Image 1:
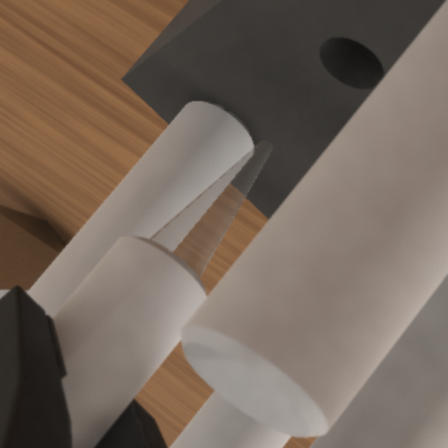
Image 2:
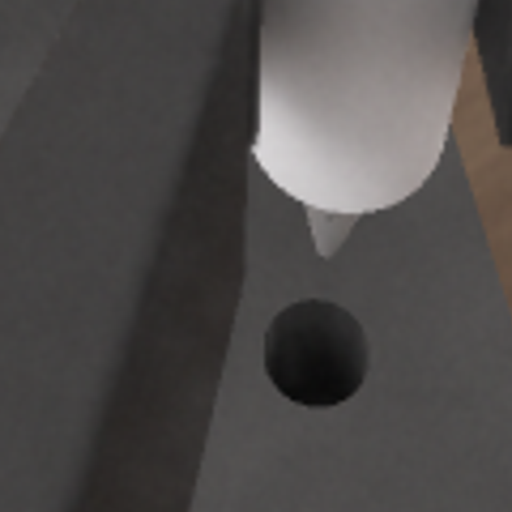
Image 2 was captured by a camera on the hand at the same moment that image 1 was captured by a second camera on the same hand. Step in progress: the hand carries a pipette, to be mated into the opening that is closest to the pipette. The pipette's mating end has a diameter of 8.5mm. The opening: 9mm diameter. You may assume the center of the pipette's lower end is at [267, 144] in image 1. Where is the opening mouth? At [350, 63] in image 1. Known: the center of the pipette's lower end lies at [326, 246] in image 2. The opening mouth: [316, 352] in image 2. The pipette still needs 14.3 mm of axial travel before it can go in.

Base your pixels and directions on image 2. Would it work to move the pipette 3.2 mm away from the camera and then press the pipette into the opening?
No. That move goes the wrong way. Shift the pipette 3.2 mm towards the camera. Then slide it straight in.
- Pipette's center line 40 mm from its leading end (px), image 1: [75, 378]
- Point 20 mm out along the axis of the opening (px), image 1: [258, 176]
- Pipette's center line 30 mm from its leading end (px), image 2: [353, 66]
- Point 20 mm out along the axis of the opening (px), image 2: [330, 258]
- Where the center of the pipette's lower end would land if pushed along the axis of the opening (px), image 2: [317, 314]
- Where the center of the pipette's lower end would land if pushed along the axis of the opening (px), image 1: [331, 66]
